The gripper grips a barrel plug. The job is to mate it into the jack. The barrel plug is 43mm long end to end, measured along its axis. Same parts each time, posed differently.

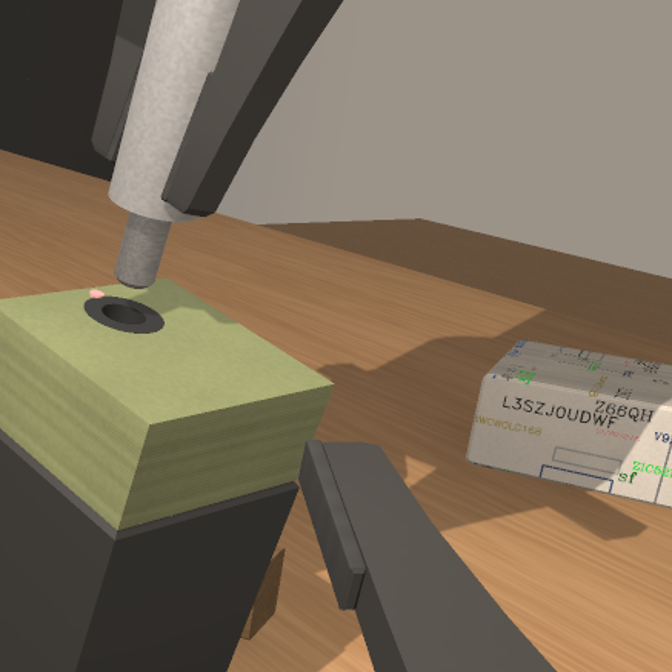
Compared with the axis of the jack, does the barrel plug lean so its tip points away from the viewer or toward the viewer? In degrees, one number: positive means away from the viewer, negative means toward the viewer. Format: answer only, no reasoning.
0

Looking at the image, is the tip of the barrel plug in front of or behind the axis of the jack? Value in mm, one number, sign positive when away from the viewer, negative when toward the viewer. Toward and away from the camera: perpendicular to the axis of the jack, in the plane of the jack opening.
0

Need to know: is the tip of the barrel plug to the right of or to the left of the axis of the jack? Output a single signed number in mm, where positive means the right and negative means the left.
0
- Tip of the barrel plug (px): [132, 282]
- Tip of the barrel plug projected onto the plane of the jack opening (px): [123, 314]
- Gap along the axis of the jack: 5 mm

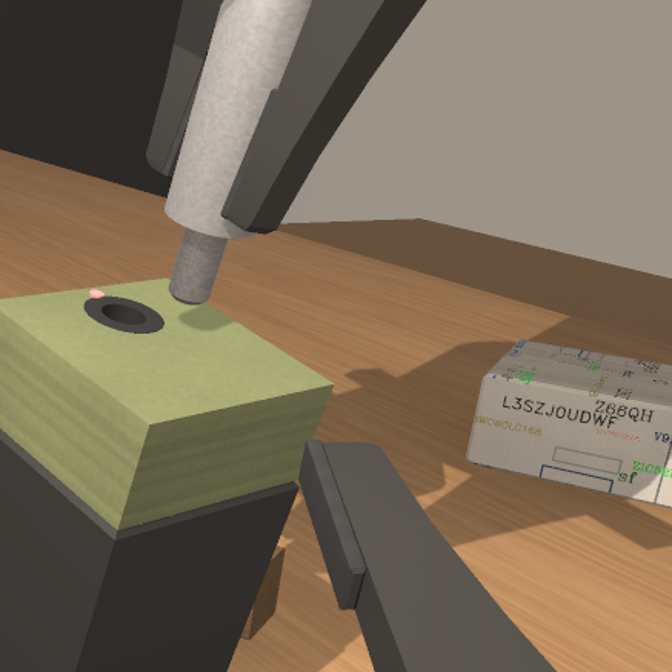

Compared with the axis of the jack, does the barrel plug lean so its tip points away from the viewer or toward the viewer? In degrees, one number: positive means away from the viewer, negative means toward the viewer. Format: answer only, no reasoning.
0

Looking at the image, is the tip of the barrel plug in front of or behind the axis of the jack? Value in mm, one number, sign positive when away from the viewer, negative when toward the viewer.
0

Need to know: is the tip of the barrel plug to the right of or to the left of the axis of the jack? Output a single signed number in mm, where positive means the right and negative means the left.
+7
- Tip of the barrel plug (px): [186, 298]
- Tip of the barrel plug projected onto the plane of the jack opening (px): [177, 330]
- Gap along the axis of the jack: 5 mm

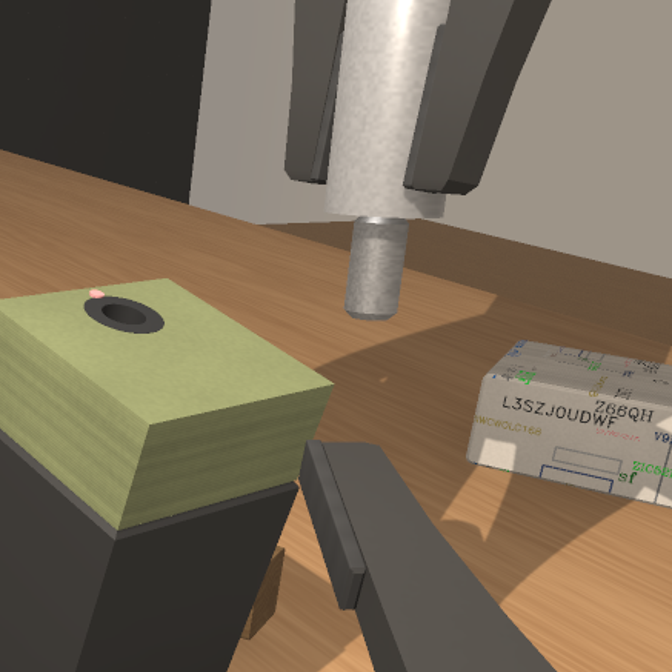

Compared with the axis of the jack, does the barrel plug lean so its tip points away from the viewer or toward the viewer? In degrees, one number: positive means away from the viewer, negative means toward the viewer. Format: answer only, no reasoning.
-13

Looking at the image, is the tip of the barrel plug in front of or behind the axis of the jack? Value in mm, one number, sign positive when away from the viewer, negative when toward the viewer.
-21

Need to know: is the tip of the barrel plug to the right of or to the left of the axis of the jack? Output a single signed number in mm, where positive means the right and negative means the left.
+28
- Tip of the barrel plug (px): [369, 318]
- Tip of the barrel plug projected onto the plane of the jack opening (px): [318, 445]
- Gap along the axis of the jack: 16 mm

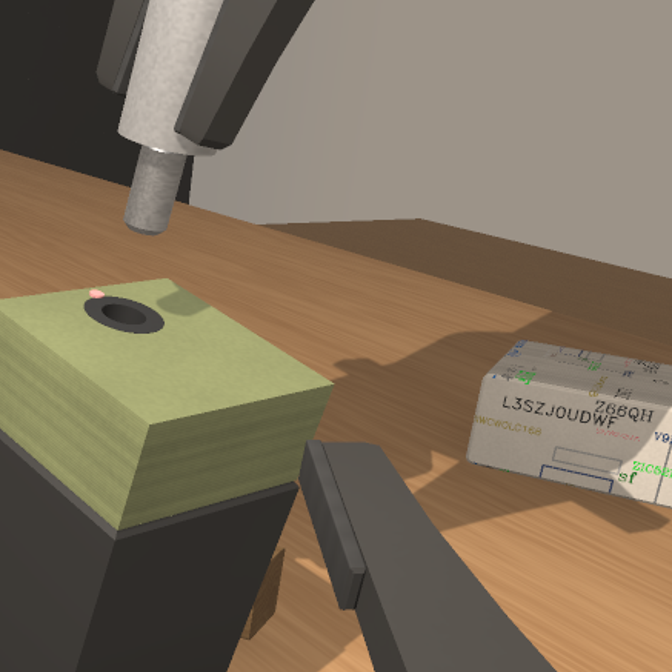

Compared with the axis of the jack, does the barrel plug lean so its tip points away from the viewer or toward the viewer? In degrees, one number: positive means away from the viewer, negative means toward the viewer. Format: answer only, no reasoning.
-5

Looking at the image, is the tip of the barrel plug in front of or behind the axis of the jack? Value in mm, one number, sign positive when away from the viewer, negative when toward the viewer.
-6

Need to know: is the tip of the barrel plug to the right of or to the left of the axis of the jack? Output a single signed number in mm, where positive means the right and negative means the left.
0
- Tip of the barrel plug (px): [143, 230]
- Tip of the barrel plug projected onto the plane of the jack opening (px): [115, 330]
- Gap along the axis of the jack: 14 mm
